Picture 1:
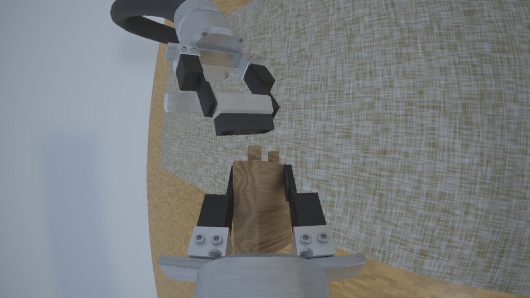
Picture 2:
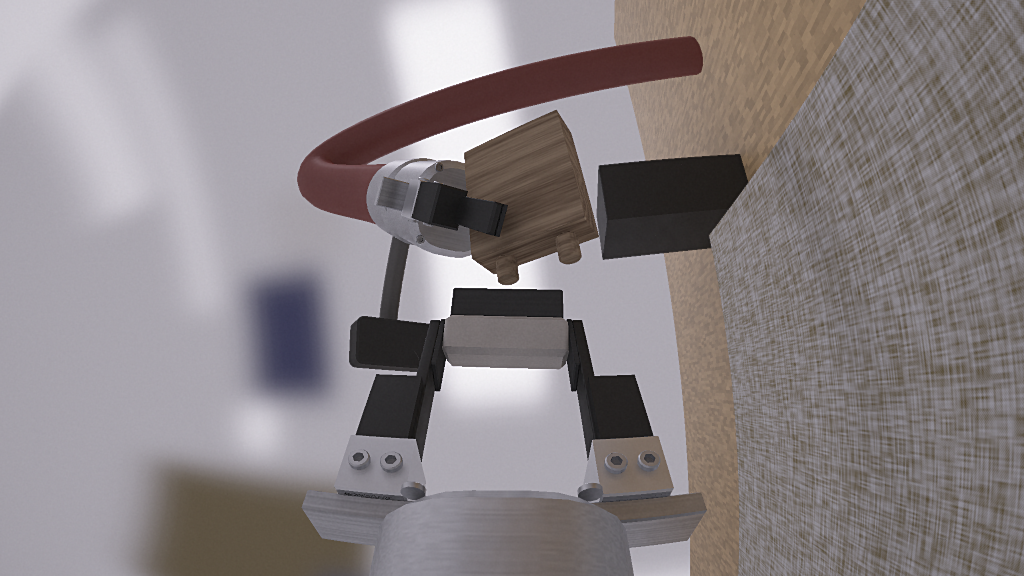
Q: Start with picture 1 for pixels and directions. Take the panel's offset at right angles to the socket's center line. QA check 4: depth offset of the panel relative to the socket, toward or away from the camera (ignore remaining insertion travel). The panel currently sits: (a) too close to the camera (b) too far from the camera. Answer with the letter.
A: b
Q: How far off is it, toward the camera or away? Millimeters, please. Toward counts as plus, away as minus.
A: -5 mm
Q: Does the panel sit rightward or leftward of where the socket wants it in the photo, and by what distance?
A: Rightward, 10 mm
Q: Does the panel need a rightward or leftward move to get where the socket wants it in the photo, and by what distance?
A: Leftward, 10 mm
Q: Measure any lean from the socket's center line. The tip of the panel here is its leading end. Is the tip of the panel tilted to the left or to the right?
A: The tip is tilted to the right.
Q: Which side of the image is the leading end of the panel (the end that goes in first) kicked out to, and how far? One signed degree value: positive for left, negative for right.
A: -10°
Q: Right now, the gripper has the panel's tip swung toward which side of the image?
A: Right
